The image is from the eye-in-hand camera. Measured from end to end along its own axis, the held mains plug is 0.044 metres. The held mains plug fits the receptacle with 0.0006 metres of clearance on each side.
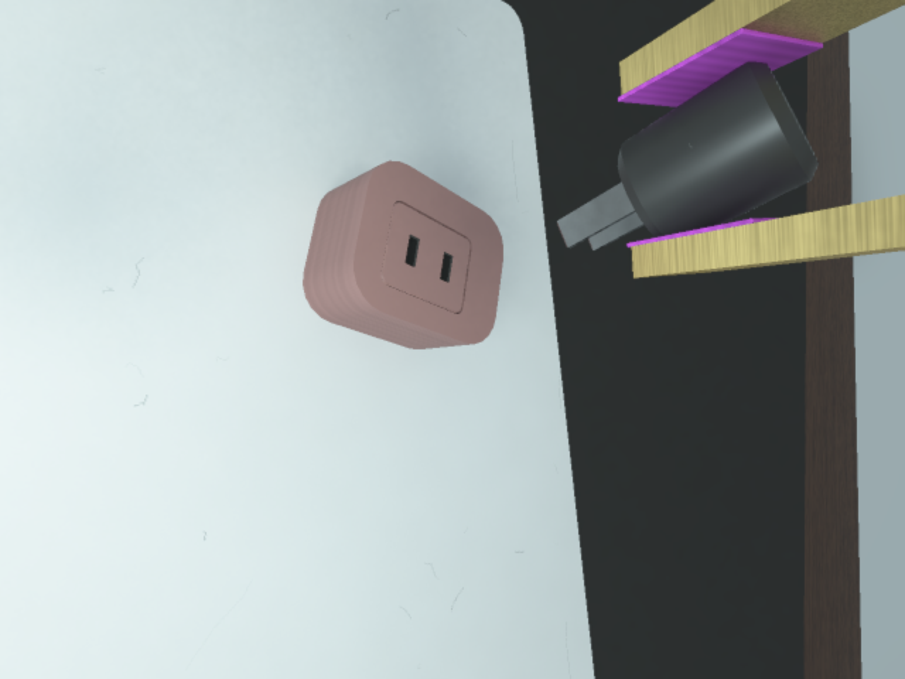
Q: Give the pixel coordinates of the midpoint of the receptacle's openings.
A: (430, 259)
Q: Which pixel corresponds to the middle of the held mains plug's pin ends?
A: (576, 237)
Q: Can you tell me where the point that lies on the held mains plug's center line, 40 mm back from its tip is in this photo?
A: (766, 129)
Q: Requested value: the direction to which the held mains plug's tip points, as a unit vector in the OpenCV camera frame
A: [-0.70, 0.36, 0.61]
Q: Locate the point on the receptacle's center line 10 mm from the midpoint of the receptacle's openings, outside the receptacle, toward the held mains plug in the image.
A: (454, 252)
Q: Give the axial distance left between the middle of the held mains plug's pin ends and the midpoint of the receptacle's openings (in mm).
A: 44.5 mm
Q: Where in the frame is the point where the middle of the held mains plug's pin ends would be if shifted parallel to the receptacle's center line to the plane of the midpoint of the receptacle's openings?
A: (442, 270)
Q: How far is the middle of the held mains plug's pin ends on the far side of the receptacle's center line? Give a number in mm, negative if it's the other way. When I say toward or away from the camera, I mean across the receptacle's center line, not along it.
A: 3.4
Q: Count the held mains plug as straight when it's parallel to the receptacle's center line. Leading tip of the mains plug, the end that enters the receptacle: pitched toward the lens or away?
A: Toward the lens
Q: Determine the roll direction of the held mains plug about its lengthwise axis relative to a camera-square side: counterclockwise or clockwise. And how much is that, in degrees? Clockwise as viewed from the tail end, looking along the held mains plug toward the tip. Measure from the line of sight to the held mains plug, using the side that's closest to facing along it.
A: Clockwise, 16 degrees
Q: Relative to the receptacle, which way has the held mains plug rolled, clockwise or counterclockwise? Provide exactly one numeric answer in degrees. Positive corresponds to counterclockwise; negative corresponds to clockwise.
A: 21
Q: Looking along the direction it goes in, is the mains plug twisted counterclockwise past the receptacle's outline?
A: Yes.
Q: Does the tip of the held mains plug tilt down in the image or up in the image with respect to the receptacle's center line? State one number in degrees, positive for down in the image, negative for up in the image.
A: 15
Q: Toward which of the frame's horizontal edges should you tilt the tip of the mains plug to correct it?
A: Toward the top edge
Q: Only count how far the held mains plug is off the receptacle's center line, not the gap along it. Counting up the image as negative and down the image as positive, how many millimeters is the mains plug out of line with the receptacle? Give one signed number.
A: +3.9 mm
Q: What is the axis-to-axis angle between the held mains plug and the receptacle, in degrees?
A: 18 degrees
